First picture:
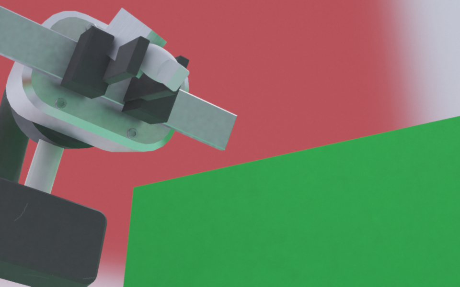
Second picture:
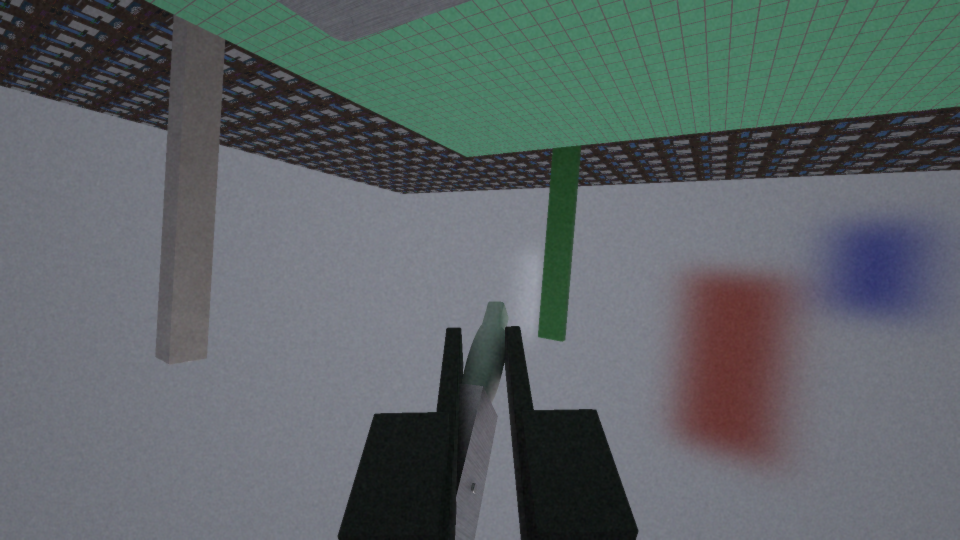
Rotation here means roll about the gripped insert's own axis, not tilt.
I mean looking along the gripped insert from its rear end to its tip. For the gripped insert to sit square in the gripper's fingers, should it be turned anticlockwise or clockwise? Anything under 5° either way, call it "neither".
Clockwise
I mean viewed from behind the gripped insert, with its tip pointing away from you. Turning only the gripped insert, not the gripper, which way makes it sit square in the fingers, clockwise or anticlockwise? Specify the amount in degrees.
Clockwise, 13°
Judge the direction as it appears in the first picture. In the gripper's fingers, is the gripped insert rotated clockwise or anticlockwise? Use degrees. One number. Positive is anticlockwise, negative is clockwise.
-13
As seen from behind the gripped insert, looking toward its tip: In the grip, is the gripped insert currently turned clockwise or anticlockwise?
Anticlockwise
